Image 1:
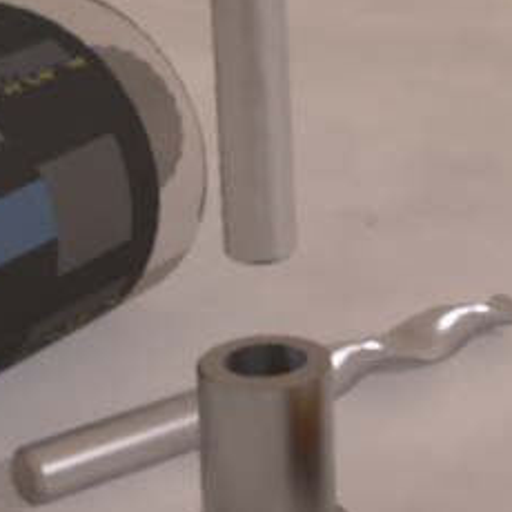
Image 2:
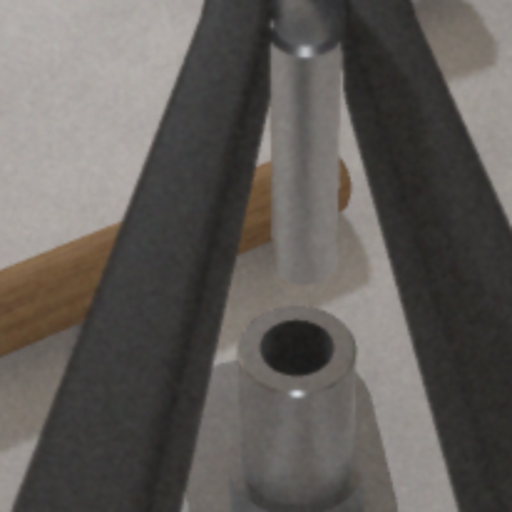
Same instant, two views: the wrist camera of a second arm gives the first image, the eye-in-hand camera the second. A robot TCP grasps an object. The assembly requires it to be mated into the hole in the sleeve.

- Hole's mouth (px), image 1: [265, 360]
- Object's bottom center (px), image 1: [261, 255]
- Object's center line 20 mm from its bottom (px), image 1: [253, 105]
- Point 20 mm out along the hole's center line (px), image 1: [260, 215]
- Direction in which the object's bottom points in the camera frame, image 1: [-0.02, 0.96, 0.28]
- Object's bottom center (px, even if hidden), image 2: [304, 265]
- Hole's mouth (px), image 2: [296, 347]
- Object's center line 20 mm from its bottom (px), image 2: [304, 158]
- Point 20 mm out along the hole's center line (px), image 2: [296, 246]
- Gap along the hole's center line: 15.2 mm
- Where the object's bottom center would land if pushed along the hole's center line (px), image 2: [304, 341]
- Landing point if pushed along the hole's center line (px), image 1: [264, 365]
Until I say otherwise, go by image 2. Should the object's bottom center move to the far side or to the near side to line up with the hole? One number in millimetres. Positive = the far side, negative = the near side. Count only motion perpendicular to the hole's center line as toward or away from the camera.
-1.2
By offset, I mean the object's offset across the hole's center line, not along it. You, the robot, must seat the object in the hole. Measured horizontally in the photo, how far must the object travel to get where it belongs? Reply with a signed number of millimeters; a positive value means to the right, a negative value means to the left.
-1.1 mm
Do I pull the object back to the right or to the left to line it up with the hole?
left
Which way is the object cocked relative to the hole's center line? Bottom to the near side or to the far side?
Far side
